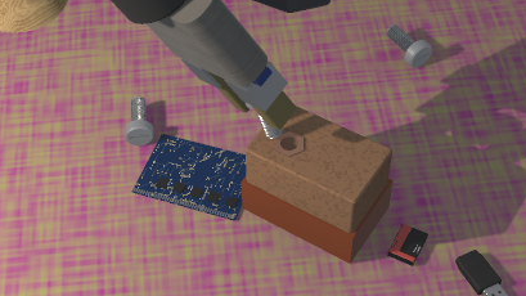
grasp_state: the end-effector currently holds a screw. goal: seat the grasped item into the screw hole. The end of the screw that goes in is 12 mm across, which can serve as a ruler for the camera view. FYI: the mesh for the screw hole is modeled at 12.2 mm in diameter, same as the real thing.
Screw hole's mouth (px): [289, 143]
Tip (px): [274, 133]
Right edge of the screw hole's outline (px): [298, 143]
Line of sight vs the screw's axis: 54°
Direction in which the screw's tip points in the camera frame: [0.33, 0.75, 0.58]
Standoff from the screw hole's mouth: 4 mm
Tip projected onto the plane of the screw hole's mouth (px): [274, 137]
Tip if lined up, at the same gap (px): [289, 139]
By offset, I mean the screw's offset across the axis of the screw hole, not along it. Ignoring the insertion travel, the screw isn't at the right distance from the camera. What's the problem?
It's too far from the camera.
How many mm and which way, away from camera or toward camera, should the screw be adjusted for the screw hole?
6 mm toward the camera.
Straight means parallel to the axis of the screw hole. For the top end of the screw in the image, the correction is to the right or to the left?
right
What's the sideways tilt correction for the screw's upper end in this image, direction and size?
Right, 16°
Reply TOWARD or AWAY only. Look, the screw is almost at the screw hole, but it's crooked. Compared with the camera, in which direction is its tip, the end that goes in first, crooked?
TOWARD
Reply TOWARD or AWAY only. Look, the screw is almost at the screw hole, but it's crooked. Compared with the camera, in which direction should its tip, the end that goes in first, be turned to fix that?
AWAY
